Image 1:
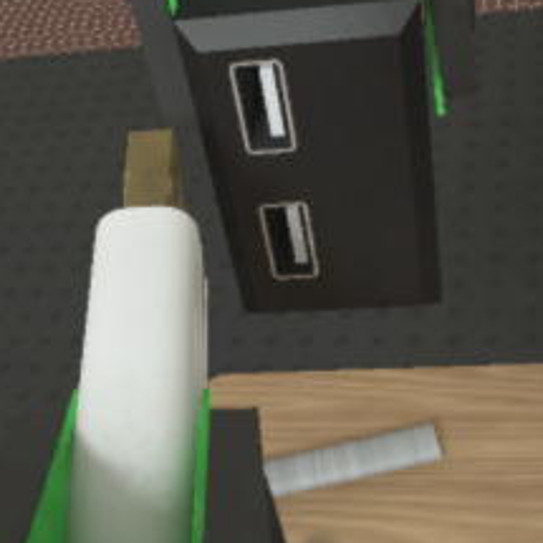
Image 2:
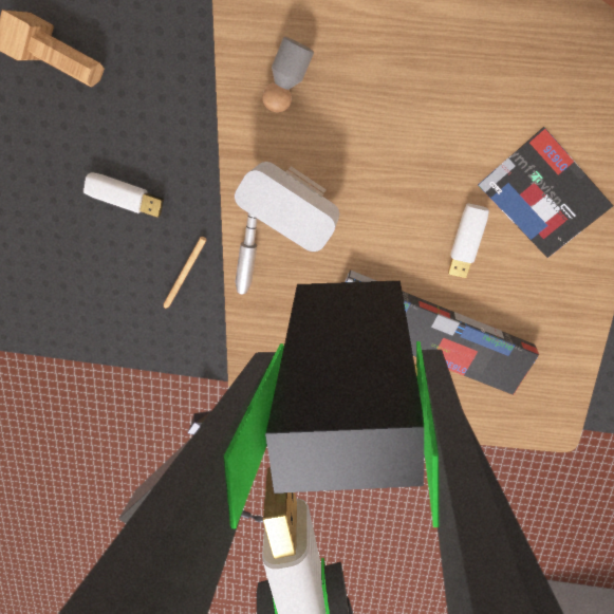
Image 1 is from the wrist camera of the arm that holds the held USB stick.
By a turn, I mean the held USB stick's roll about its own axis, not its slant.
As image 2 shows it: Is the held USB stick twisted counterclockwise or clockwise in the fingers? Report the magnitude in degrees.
Clockwise, 4 deg

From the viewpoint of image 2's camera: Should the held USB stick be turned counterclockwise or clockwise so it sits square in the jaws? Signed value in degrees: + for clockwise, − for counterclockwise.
-4

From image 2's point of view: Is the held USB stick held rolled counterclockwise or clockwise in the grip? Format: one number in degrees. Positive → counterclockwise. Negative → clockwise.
-4
